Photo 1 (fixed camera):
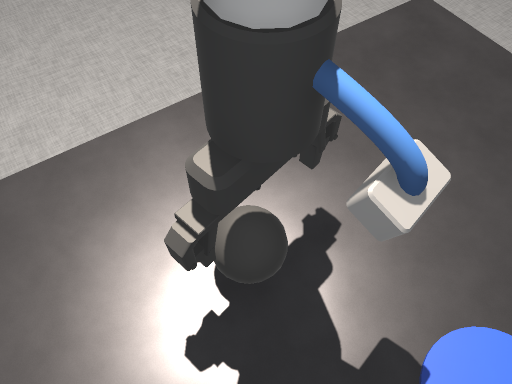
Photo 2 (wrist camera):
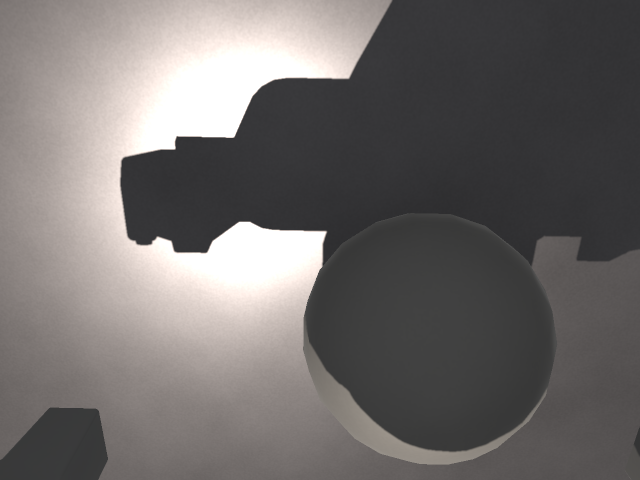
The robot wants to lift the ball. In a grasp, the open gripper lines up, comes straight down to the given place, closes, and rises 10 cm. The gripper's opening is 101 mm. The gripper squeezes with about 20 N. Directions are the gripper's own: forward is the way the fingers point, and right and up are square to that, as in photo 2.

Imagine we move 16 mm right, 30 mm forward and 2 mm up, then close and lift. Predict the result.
It's held firmly, and lifts cleanly.

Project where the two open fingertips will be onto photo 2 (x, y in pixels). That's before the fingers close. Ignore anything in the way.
[217, 336] and [636, 345]

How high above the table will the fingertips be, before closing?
31 mm

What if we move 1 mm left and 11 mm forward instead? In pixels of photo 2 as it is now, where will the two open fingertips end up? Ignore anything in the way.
[118, 394] and [600, 404]

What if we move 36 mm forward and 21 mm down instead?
[166, 394] and [541, 402]
